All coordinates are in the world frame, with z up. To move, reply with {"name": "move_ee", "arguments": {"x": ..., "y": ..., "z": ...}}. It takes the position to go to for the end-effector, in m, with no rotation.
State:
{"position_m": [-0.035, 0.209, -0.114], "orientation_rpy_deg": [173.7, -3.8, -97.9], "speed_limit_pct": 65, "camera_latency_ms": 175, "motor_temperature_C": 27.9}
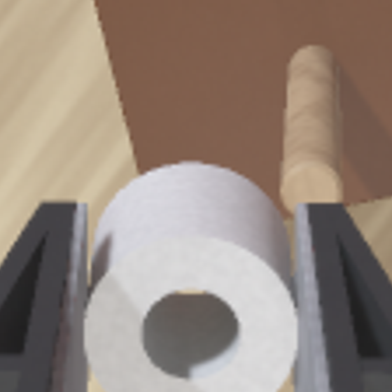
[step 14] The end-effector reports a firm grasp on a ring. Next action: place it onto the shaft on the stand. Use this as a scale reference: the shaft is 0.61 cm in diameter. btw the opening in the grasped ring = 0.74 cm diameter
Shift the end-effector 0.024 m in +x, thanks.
{"name": "move_ee", "arguments": {"x": -0.011, "y": 0.209, "z": -0.114}}
